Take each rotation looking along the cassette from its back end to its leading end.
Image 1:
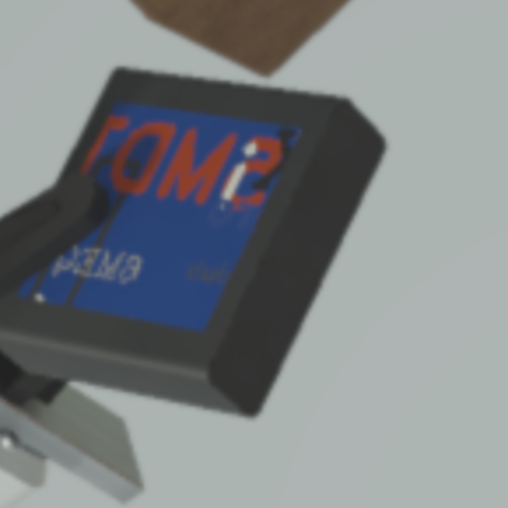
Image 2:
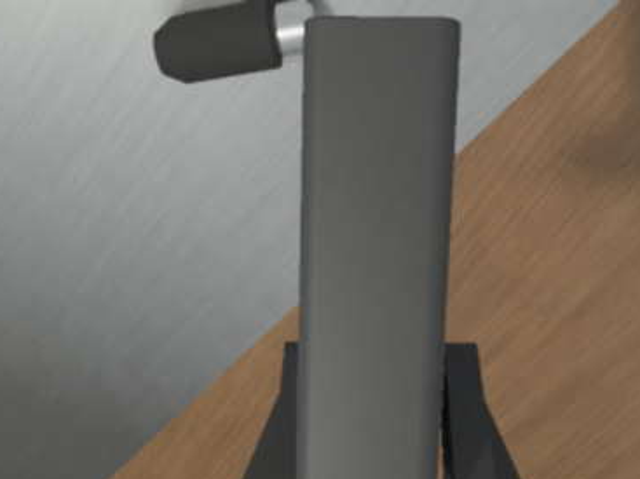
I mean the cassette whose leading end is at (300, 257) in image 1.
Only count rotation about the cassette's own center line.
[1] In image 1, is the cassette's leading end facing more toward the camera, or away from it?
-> Toward
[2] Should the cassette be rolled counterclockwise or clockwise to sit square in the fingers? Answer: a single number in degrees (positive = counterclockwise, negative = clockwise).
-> -5
